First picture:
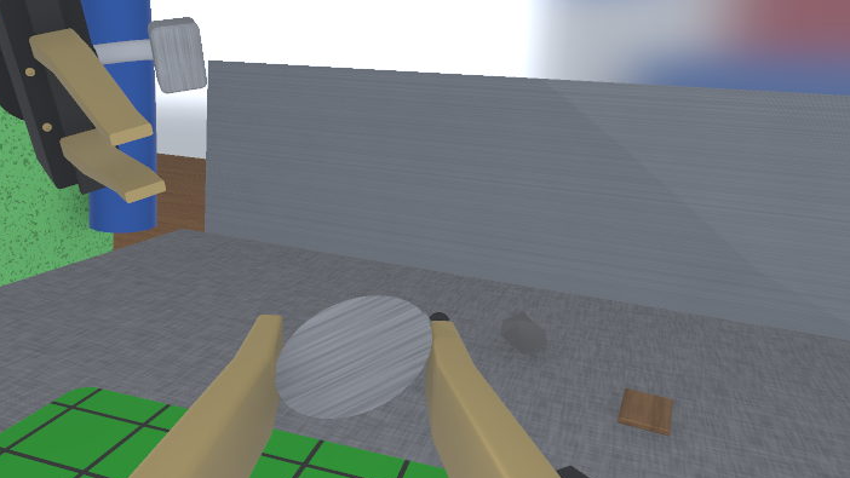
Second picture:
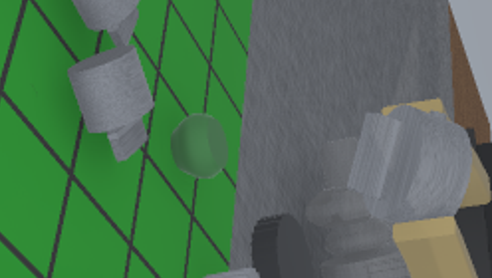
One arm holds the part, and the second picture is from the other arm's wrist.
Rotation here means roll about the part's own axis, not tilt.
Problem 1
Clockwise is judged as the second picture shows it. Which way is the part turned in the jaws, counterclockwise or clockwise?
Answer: clockwise

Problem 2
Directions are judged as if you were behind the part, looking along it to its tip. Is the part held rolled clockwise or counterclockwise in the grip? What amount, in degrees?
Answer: 26° counterclockwise

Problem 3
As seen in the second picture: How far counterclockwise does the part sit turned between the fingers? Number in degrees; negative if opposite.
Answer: -26

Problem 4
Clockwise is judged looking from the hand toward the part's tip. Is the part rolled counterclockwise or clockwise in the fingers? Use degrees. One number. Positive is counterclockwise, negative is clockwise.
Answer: 26
